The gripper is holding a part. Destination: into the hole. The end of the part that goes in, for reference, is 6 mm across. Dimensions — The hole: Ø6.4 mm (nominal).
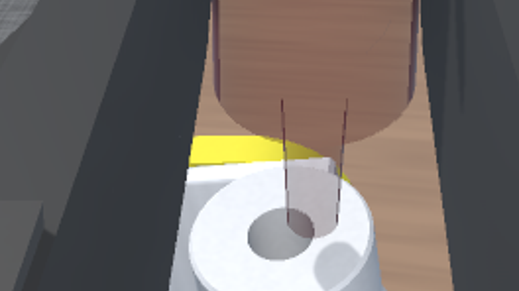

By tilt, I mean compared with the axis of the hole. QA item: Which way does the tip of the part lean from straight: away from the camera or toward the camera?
The tip leans 4° toward the camera.

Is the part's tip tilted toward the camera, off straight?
Yes.

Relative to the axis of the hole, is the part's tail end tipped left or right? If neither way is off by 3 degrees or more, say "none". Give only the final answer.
right

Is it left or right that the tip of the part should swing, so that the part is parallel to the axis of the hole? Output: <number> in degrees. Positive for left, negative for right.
-7

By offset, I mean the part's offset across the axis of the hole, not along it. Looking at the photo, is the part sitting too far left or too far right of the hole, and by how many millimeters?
Too far right, 3.1 mm

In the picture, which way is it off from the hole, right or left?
right

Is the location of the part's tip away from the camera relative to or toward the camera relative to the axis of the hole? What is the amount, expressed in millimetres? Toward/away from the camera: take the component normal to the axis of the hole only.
toward, 0.8 mm
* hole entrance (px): [280, 233]
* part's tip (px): [312, 220]
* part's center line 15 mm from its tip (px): [314, 98]
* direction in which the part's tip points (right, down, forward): [-0.03, 0.85, 0.53]
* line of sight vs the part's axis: 45 degrees
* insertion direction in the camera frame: [0.08, 0.80, 0.60]
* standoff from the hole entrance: 2.0 mm
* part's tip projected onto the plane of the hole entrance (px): [314, 234]
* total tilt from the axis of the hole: 8 degrees
